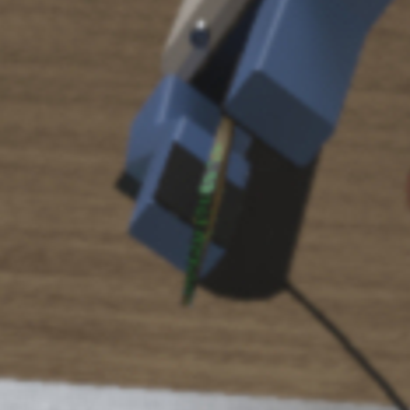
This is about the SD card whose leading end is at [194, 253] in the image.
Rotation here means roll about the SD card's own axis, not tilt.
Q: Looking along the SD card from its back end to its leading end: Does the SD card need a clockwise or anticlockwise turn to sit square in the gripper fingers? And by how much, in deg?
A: anticlockwise, 28 degrees
